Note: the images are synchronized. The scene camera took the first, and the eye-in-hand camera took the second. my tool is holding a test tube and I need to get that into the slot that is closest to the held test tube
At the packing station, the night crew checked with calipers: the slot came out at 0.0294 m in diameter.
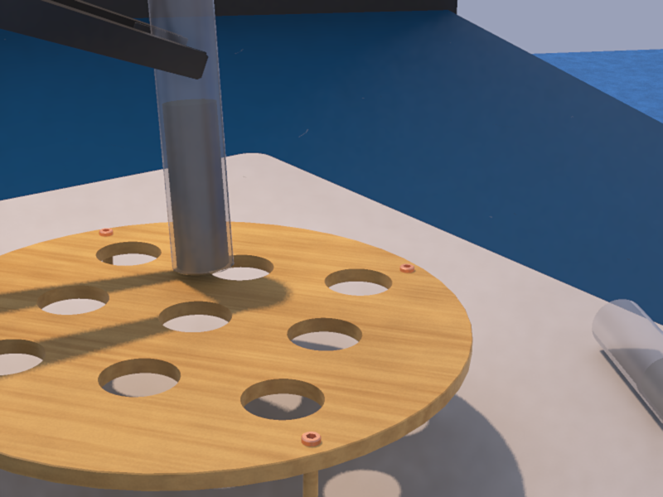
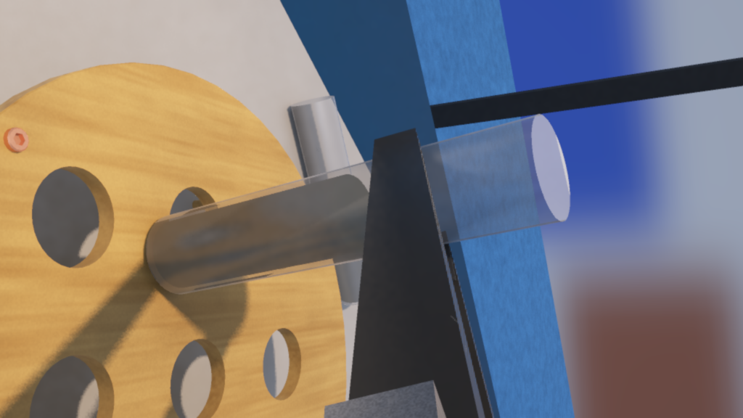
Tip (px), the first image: (203, 267)
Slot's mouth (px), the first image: (240, 267)
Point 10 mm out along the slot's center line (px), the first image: (240, 246)
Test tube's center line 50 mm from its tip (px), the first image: (193, 154)
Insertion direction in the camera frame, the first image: [-0.02, 0.93, 0.37]
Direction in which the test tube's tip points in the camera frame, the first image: [0.05, 0.97, 0.25]
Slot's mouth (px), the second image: (197, 227)
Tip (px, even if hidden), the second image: (175, 254)
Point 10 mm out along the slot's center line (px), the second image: (219, 225)
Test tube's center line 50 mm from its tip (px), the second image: (293, 227)
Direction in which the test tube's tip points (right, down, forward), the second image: [-0.84, 0.20, 0.50]
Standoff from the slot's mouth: 1.9 mm
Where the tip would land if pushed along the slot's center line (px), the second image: (171, 255)
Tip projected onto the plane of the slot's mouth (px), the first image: (203, 271)

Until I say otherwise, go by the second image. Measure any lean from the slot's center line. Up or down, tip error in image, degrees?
Down 7°

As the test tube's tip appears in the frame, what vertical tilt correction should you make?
Tip tilted up

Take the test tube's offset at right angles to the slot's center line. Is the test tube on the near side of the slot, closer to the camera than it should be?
Yes

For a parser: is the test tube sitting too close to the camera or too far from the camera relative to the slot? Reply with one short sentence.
It is too close to the camera.

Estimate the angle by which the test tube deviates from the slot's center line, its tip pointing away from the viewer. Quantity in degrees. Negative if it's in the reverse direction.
5

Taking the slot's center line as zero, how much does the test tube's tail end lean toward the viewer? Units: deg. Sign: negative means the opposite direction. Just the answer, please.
5
